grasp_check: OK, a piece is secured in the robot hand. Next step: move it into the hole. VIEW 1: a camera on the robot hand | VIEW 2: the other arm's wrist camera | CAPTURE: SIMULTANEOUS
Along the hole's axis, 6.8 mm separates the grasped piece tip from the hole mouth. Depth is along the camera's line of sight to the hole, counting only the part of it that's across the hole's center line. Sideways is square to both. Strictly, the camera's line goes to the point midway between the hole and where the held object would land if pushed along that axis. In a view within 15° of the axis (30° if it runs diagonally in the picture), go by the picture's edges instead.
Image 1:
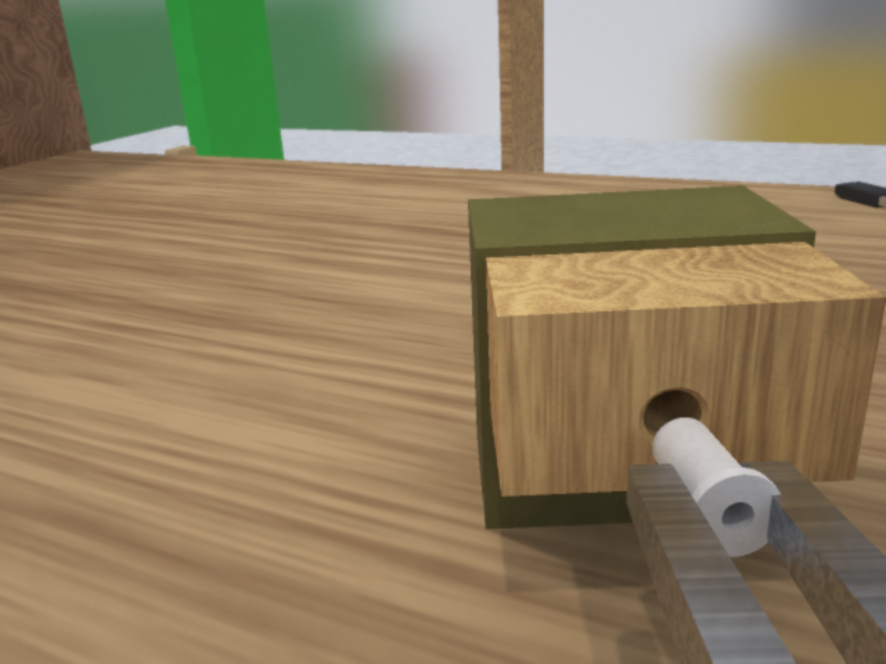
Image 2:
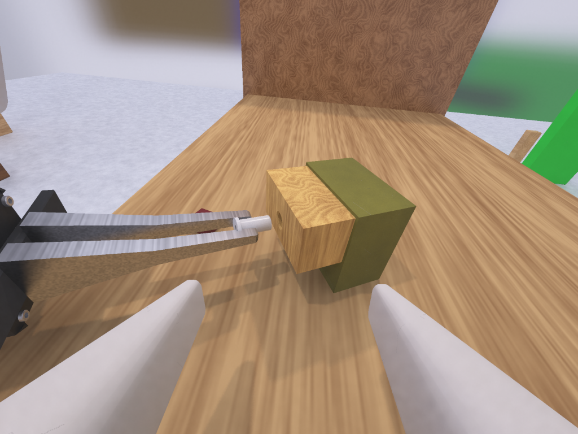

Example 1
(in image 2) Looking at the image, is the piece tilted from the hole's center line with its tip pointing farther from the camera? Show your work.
If it were straight, the piece would be seen about 76° from end-on
It's seen about 70° from end-on
Its back end leans 76 - 70 = 6° closer to the camera, so its tip points farther from the camera
So: Yes
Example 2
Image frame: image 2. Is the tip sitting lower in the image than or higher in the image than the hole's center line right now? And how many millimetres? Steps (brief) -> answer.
Tip at (268, 222), hole at (279, 220)
Gap along the axis ≈ 6.8 mm
Pushed straight in, it lands at (278, 220)
Its miss has a component of 0.3 px down in the image
Scale that way ≈ 1.55 px/mm
Offset = 0.3 / 1.55 = 0.2 mm
So: 0.2 mm lower
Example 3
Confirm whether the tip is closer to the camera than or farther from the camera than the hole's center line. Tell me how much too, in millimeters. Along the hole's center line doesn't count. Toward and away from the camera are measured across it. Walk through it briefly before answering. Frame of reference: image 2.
Image 2: tip at (268, 222), hole at (279, 220)
Image 1: tip at (681, 444), hole at (674, 418)
Let g be the gap along the axis, d the offset away from image 2's camera, and s the offset downward in image 2
s ≈ 0.2 mm
In image 2 it looks 6.8 mm out along the axis: 0.96 g + 0.28 d = 6.8
In image 1 it looks -1.0 mm across the axis (right is positive): -0.97 d + 0.23 s = -1.0
Solving: g = 6.8 mm, d = 1.1 mm
So: 1.1 mm farther
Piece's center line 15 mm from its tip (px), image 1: (719, 492)
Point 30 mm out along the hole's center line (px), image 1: (736, 529)
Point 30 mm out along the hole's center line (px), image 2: (232, 229)
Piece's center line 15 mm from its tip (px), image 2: (246, 226)
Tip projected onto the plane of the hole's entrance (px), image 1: (670, 423)
